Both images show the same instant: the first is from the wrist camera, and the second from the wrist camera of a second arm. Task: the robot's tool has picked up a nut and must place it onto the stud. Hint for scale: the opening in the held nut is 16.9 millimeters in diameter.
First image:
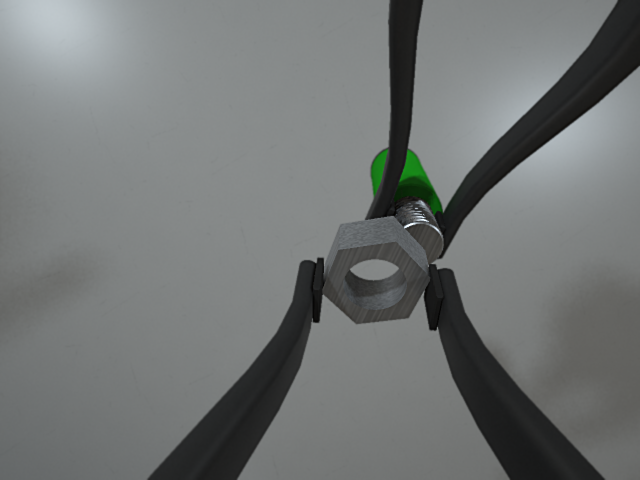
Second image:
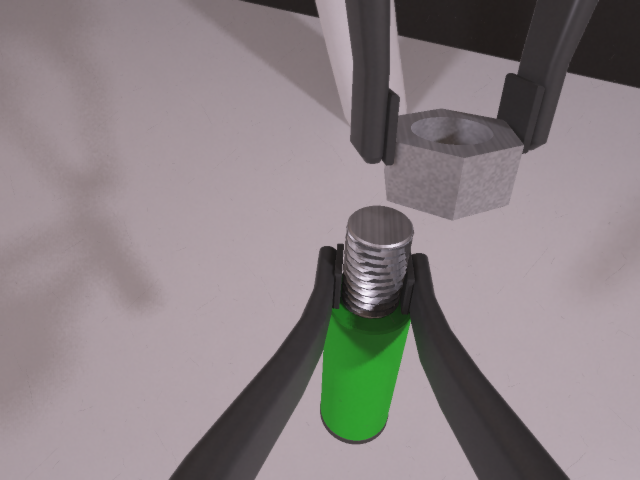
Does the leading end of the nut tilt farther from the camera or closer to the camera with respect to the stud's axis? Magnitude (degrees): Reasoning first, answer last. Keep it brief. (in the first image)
Leading end at (373, 257)
10 mm back along its center line: (374, 277)
If it were straight, that would be at (375, 273)
The difference has a component of 4.3 px farther from the camera
At about 3.24 px/mm, that's 4.3 / 3.24 = 1.3 mm
Its back end leans asin(1.3 / 10) = 7° that way, so its leading end points closer to the camera
Final answer: Closer, 7°
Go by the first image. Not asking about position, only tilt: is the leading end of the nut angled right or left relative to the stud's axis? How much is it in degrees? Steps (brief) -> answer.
Leading end at (373, 257)
10 mm back along its center line: (374, 277)
If it were straight, that would be at (375, 273)
The difference has a component of 1.6 px left
At about 3.67 px/mm, that's 1.6 / 3.67 = 0.4 mm
Its back end leans asin(0.4 / 10) = 2° that way, so its leading end points right
Final answer: Right, 2°
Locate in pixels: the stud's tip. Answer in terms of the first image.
(418, 245)
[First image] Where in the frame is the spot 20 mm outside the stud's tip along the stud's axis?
(427, 277)
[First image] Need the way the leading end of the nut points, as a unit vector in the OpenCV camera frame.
[0.08, -0.53, 0.85]
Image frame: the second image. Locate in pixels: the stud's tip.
(380, 224)
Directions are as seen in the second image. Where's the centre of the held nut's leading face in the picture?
(442, 188)
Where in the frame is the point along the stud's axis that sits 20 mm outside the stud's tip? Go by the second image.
(391, 148)
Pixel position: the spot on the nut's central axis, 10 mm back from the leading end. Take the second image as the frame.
(448, 146)
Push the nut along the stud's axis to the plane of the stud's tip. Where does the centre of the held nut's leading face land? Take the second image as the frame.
(435, 215)
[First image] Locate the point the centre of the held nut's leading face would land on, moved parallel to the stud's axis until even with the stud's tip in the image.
(372, 245)
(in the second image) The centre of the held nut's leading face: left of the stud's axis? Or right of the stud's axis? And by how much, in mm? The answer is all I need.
Right, 12.1 mm
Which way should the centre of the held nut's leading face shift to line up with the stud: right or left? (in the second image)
Left
